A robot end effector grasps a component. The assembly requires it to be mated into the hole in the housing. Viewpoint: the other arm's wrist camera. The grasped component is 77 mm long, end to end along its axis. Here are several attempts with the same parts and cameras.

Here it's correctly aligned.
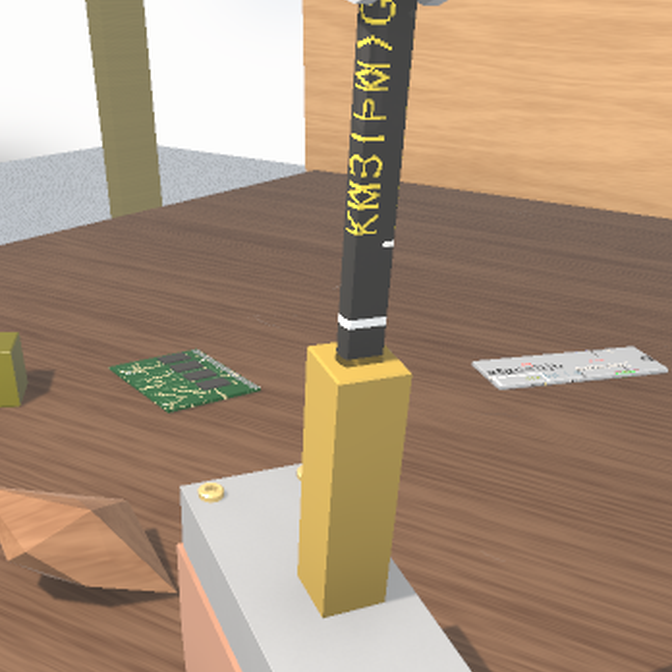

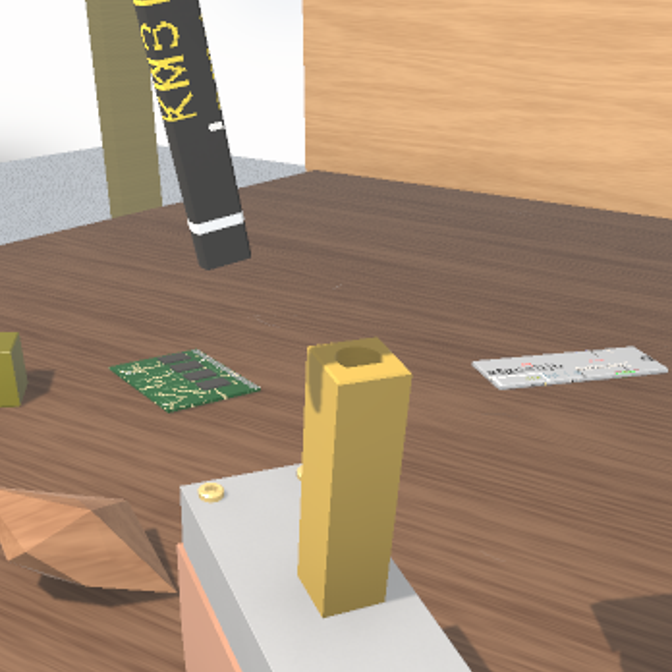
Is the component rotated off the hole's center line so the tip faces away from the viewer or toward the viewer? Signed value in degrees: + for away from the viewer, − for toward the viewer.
+4
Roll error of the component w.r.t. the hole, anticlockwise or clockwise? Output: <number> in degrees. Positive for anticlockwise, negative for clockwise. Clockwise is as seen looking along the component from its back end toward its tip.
-1
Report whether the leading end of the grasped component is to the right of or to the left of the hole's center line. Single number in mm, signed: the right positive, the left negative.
-21
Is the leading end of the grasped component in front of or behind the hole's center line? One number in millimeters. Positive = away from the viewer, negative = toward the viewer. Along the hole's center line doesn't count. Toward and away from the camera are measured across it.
-7
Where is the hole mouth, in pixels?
(359, 358)
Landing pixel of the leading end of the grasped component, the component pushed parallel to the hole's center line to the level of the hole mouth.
(226, 371)
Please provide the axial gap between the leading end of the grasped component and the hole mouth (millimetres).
19 mm

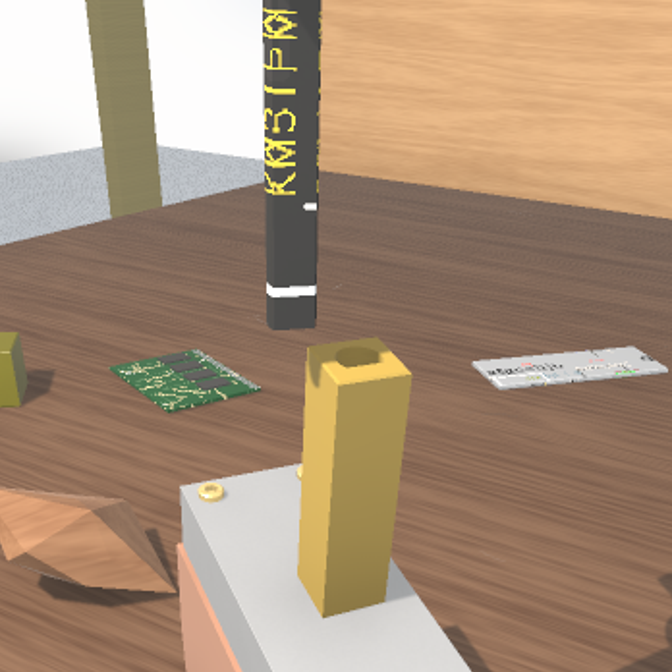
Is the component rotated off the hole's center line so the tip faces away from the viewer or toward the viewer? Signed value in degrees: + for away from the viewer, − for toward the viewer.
-3
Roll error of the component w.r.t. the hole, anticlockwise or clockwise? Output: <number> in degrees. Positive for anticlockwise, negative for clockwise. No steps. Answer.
-9
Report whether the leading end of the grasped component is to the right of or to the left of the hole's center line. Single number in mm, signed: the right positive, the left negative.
-11
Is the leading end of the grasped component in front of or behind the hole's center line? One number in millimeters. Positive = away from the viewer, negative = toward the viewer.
-2
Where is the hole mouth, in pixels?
(359, 358)
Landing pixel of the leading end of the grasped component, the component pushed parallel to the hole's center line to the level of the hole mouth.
(290, 360)
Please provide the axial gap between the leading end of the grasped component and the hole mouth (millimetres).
7 mm

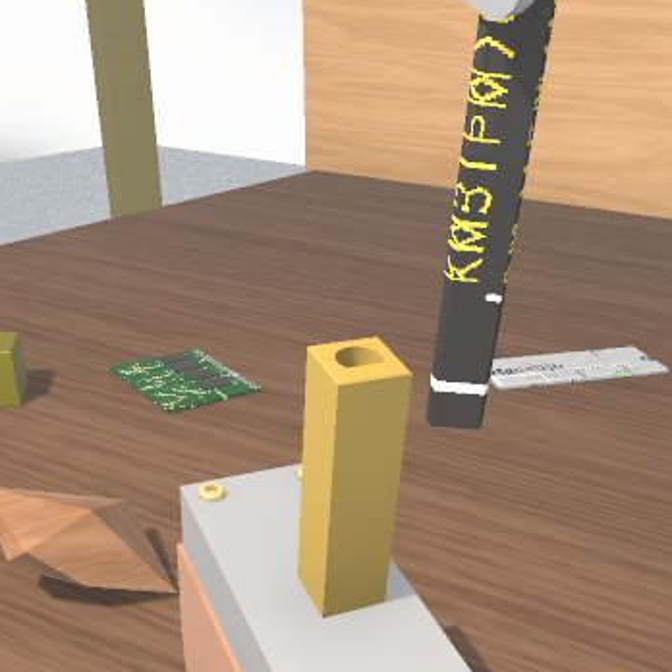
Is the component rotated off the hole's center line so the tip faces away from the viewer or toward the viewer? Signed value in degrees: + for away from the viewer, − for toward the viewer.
0
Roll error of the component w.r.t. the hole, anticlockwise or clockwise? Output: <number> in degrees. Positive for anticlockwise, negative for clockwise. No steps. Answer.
-25
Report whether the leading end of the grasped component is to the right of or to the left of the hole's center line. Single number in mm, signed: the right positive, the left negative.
+15
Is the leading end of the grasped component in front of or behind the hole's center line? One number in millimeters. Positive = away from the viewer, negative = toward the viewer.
-29
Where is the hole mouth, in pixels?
(359, 358)
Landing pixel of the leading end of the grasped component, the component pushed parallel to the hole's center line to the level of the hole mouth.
(446, 466)
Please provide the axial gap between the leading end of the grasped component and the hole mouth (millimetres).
8 mm

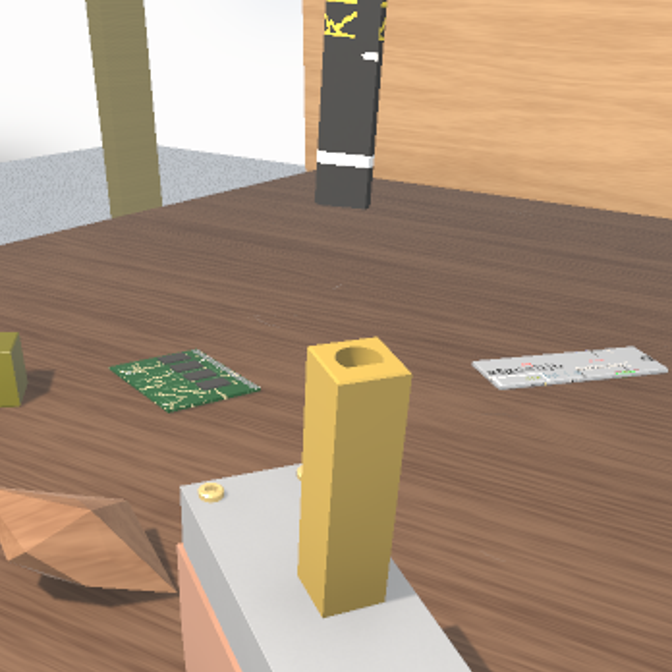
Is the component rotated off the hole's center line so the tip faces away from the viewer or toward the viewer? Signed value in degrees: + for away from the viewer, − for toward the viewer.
-9
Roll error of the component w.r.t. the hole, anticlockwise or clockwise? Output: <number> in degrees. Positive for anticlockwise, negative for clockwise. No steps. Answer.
-25
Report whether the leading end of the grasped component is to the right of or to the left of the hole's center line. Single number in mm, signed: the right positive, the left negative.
-4
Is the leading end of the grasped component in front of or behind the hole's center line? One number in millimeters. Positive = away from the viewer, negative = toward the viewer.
-9
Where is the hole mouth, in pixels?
(359, 358)
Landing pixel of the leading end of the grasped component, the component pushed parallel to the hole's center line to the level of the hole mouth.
(331, 382)
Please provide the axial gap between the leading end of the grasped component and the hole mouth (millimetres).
29 mm
